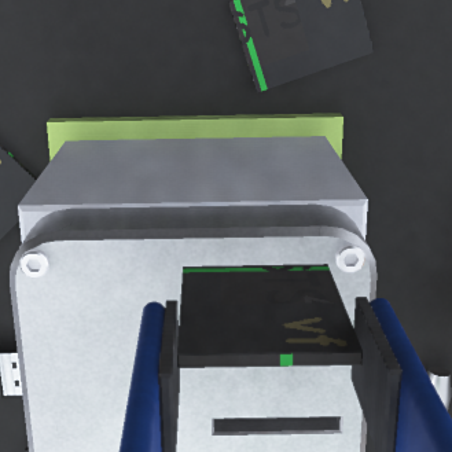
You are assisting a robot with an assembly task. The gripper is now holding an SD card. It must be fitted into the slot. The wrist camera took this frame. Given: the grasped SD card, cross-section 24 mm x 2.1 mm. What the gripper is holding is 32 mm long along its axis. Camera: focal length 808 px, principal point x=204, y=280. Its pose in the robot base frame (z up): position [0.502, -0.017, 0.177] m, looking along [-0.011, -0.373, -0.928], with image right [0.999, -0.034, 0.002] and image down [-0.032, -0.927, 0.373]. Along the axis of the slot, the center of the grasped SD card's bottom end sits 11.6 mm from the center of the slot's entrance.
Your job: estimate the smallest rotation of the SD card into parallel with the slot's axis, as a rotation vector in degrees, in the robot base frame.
[0, 0, 0]
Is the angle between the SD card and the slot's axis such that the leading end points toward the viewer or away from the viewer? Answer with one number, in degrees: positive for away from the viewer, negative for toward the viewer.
0
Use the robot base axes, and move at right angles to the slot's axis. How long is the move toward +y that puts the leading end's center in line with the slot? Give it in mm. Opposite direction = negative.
-37.5
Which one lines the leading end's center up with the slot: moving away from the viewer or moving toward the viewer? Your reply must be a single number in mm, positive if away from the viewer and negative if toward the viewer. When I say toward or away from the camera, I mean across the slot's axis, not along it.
37.8
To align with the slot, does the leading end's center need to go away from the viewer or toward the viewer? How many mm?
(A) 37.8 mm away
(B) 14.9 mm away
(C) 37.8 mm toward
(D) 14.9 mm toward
A
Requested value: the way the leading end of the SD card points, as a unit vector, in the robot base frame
[0.00, 0.00, -1.00]
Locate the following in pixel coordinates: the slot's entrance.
x=277, y=425
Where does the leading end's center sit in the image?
x=255, y=270
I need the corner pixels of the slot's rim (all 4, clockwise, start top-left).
x=213, y=420, x=340, y=418, x=340, y=431, x=214, y=433
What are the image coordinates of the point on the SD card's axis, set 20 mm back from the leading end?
x=263, y=321
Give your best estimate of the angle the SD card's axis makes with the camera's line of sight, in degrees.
22
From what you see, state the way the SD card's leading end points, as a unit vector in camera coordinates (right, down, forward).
[0.00, -0.37, 0.93]
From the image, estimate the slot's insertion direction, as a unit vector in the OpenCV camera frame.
[0.00, -0.37, 0.93]
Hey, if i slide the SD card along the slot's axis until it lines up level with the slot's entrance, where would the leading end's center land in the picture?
x=251, y=247
